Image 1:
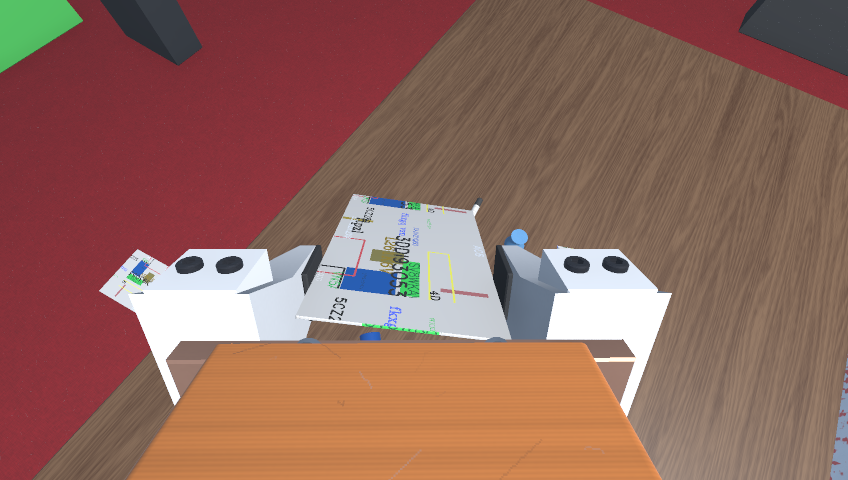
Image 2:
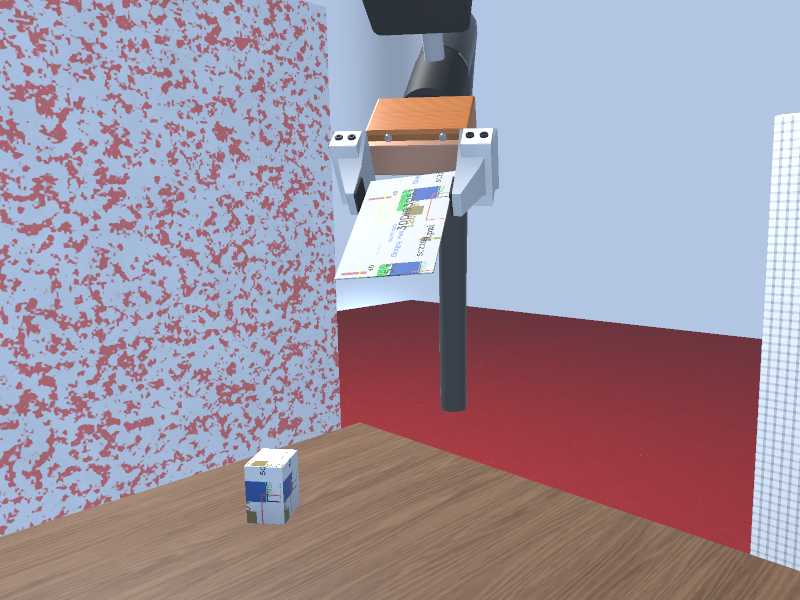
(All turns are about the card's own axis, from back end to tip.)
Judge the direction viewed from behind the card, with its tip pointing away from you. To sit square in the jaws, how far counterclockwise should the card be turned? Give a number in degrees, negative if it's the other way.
8
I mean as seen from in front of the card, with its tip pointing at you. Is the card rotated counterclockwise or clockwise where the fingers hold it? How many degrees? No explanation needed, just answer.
counterclockwise, 8°
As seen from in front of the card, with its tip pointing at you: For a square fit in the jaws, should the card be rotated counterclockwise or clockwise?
clockwise
